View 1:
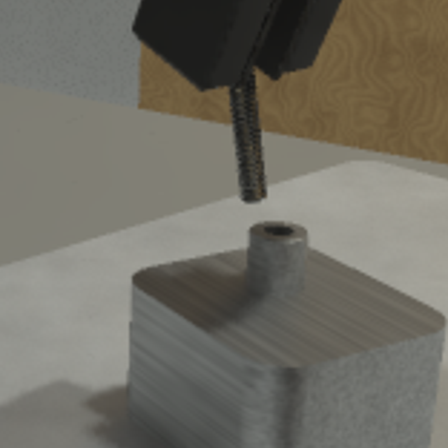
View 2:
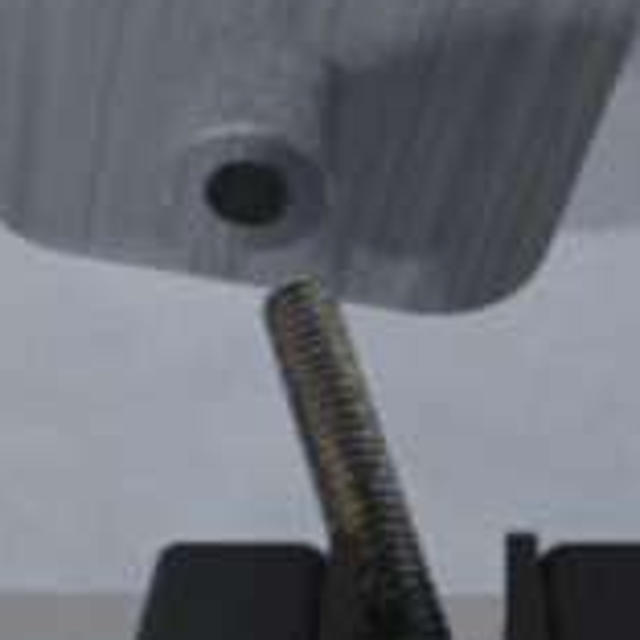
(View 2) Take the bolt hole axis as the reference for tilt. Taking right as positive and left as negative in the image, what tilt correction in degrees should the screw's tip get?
15°

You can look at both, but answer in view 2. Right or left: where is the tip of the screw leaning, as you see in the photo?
left

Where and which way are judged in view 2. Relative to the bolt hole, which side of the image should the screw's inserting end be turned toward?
Right

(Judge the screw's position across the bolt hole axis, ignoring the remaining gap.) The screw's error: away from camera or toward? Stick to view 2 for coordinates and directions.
Away from the camera.

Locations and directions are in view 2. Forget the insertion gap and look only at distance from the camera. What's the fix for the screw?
Move it toward the camera.

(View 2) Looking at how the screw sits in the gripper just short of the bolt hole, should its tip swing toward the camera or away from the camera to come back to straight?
Its tip should swing 3° toward the camera.

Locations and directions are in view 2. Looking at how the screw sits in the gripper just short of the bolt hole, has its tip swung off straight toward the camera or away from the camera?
Its tip has swung 3° away from the camera.

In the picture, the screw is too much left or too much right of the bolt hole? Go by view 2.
Too much right

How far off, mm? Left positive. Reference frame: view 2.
-5 mm

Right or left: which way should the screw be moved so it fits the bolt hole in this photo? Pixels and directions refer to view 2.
left
